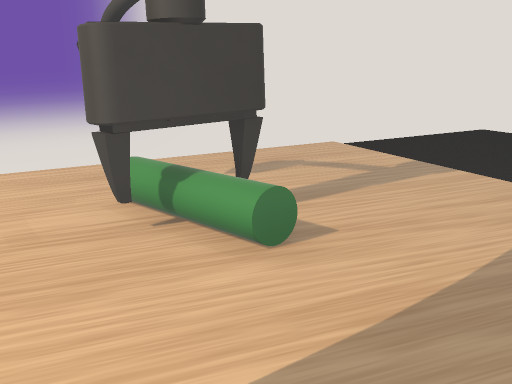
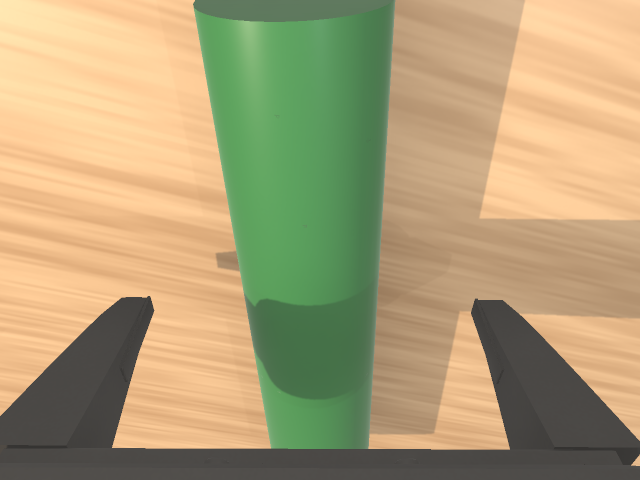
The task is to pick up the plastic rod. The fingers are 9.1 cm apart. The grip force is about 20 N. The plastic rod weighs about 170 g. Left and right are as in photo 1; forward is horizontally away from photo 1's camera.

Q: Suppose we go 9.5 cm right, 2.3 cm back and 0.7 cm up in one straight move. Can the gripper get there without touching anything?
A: No.
